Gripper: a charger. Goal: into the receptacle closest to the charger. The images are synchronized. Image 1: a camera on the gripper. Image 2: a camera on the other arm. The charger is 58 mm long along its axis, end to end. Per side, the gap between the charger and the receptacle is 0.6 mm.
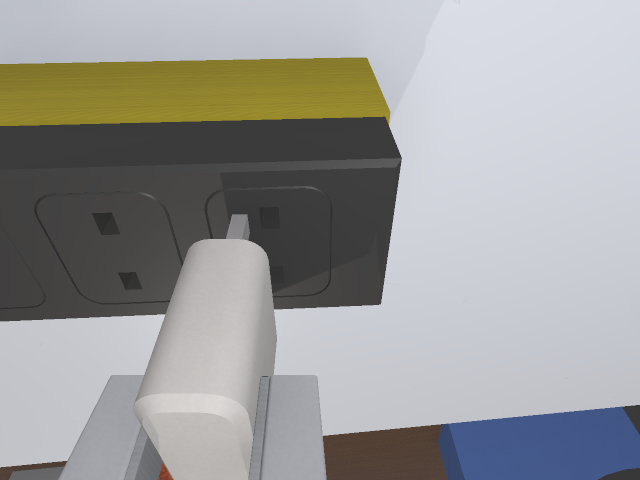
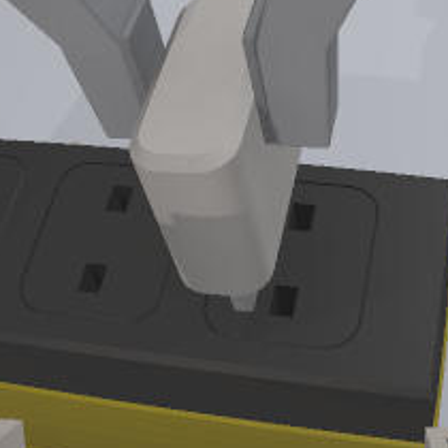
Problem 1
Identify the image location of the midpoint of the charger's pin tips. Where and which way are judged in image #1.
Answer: (246, 252)
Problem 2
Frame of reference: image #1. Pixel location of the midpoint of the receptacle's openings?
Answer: (272, 248)
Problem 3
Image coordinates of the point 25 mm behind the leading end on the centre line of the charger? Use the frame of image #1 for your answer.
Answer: (232, 321)
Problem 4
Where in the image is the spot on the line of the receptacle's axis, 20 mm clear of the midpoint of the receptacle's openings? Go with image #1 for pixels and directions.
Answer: (270, 301)
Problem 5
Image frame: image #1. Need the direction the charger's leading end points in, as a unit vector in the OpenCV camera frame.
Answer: [0.00, -0.65, 0.76]
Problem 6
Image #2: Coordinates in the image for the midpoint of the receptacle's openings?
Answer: (293, 257)
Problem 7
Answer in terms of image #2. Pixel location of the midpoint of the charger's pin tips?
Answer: (257, 256)
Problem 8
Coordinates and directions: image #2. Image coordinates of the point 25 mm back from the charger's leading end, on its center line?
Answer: (237, 186)
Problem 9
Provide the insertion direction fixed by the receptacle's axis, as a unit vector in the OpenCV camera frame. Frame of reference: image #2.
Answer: [0.03, 0.51, 0.86]
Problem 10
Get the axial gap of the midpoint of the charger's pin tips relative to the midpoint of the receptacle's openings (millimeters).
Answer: 0
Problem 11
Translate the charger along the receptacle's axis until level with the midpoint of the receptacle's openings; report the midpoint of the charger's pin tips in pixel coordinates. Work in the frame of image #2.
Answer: (257, 257)
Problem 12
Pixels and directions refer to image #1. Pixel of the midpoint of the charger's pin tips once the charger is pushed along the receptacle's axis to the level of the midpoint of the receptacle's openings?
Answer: (246, 251)
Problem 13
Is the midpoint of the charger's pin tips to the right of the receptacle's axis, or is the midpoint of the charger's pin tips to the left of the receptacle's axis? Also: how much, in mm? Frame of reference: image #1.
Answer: 8 mm left
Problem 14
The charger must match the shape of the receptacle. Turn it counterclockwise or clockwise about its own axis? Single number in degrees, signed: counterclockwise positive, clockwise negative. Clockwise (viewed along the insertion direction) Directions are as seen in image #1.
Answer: 0.0
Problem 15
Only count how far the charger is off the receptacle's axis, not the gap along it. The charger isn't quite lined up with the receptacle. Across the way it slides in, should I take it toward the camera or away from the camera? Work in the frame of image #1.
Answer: toward
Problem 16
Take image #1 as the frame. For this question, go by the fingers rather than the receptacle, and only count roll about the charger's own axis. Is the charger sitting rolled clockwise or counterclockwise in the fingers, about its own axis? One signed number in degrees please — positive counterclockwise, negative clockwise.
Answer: 0.0
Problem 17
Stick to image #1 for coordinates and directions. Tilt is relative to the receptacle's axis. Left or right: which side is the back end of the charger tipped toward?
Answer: Left
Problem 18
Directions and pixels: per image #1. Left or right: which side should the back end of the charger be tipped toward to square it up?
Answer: Right
